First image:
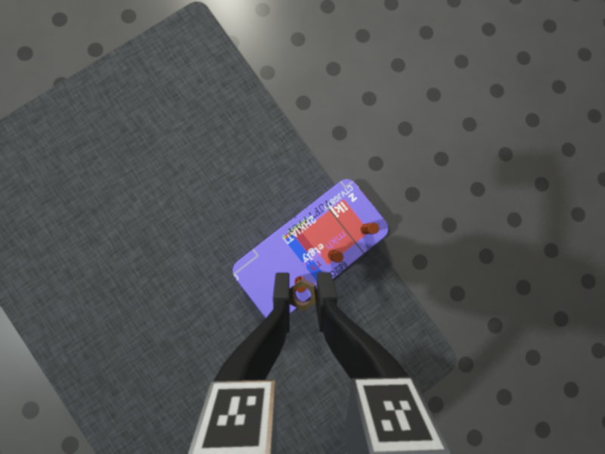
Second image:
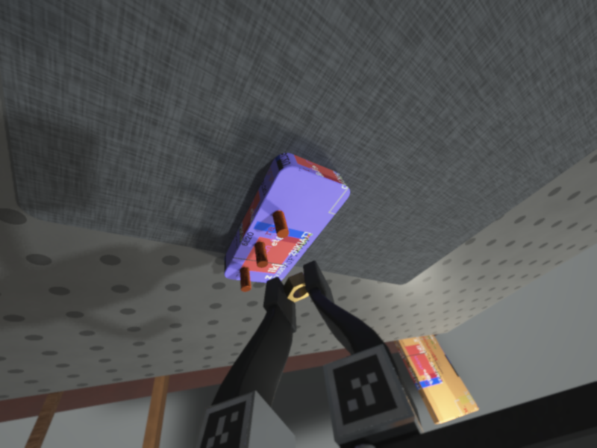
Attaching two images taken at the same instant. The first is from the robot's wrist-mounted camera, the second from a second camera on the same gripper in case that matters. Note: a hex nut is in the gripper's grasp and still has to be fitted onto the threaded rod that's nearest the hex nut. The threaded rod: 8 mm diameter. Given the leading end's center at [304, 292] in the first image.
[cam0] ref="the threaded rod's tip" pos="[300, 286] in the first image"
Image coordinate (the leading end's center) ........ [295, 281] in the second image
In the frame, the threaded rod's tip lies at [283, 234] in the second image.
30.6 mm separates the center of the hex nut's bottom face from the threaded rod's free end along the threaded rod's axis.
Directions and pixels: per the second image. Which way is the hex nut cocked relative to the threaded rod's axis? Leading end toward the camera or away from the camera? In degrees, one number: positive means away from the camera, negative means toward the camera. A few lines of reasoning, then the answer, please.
Leading end at [295, 281]
10 mm back along its center line: [304, 297]
If it were straight, that would be at [299, 299]
The difference has a component of 0.6 px toward the camera
At about 0.94 px/mm, that's 0.6 / 0.94 = 0.6 mm
Its rear end leans asin(0.6 / 10) = 3° that way, so its leading end points away from the camera
Answer: +3
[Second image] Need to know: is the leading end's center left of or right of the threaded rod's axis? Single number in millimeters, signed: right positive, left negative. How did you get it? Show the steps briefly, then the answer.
Leading end at [295, 281], threaded rod at [283, 234]
Gap along the axis ≈ 30.6 mm
Pushed straight on, it lands at [284, 237]
Its miss has a component of 0.5 px right
Scale that way ≈ 1.66 px/mm
Offset = 0.5 / 1.66 = 0.3 mm
Answer: +0.3
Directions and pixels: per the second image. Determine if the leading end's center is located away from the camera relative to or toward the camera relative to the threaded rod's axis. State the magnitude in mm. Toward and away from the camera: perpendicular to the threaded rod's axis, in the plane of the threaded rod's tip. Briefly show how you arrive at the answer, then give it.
The second image: leading end at [295, 281], threaded rod at [283, 234]
The first image: leading end at [304, 292], threaded rod at [300, 286]
Let g be the gap along the axis, d the offset away from the second image's camera, and s the offset to the right in the second image
s ≈ 0.3 mm
In the second image it looks 25.3 mm out along the axis: 0.75 g + 0.66 d = 25.3
In the first image it looks 3.2 mm out along the axis: 0.22 g - 0.88 d - 0.43 s = 3.2
Solving: g = 30.4 mm, d = 3.8 mm
Answer: away, 3.8 mm
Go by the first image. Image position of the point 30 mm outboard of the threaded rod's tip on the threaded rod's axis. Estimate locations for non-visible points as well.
[303, 299]
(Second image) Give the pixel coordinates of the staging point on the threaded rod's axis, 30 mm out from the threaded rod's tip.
[293, 277]
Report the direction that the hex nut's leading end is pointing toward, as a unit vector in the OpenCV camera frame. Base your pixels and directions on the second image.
[-0.43, -0.56, 0.71]
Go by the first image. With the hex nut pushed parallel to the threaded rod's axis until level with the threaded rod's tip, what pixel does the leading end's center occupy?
[302, 281]
